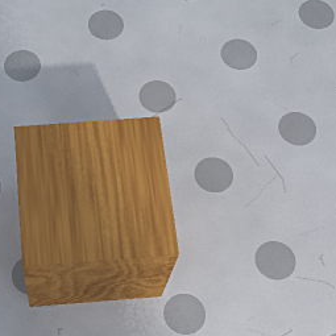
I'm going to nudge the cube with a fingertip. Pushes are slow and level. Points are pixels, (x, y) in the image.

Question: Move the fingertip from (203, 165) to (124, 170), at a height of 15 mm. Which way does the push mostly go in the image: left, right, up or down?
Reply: left

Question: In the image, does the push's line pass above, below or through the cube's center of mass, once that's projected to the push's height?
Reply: Above it

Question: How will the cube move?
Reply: It slides, and turns counterclockwise by about 20° (seen from above).
